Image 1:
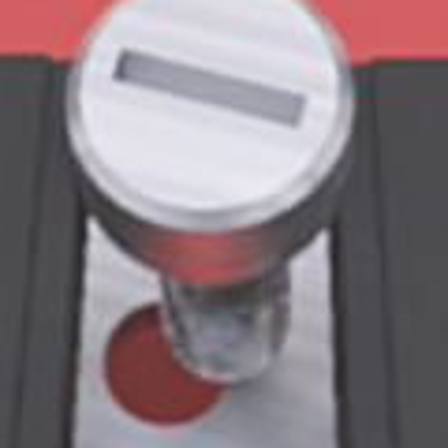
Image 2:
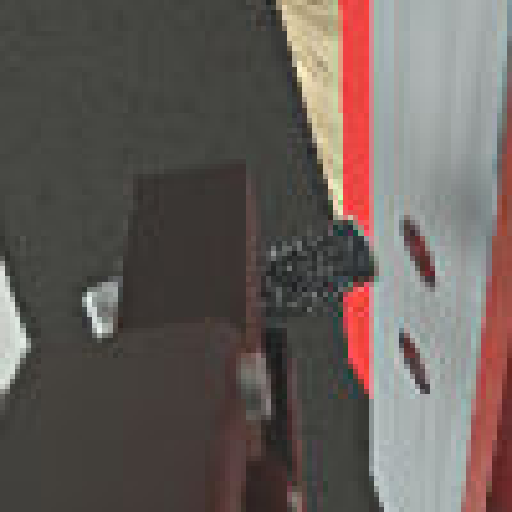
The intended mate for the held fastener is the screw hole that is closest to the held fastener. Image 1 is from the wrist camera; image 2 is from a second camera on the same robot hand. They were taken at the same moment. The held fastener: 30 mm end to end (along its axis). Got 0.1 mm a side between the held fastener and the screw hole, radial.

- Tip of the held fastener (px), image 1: [228, 321]
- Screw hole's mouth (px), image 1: [166, 362]
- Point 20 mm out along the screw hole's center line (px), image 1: [170, 222]
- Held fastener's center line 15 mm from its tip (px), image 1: [219, 213]
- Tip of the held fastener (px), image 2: [364, 246]
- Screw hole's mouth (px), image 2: [419, 253]
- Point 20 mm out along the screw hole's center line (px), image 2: [252, 319]
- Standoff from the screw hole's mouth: 6 mm
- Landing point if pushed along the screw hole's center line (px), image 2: [414, 226]
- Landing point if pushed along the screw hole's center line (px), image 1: [226, 360]
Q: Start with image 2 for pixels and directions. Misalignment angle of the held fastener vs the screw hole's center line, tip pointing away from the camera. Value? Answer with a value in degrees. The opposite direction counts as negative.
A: -2
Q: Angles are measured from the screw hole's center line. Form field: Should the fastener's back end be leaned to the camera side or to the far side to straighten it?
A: The back end should be leaned 2° to the camera side.
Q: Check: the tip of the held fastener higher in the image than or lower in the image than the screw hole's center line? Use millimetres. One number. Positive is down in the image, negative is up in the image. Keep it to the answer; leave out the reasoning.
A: -3
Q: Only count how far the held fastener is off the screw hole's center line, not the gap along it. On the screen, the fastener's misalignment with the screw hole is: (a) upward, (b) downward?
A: (a) upward
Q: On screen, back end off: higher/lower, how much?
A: Lower, 3°
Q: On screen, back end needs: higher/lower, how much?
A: Higher, 3°
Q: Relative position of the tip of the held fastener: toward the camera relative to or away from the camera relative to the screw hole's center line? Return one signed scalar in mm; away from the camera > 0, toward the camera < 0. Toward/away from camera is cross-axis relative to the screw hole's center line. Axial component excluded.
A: -2
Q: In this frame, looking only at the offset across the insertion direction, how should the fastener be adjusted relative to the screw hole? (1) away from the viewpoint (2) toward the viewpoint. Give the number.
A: 1
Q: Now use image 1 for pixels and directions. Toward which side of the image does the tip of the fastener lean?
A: Right
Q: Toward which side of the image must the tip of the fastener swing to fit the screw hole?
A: Left
